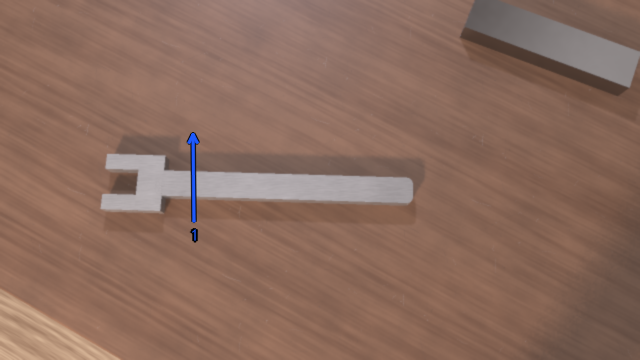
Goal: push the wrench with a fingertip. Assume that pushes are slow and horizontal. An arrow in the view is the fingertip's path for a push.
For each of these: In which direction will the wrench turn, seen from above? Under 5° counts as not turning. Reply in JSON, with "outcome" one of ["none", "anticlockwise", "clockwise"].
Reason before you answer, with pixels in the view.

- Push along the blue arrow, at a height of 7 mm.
Center of mass: (244, 186)
Path: (193, 221) to (193, 134)
Looking along the push, its line passes 50 mm left of the center of mass.
Pushing on the left turns it clockwise.
Answer: {"outcome": "clockwise"}
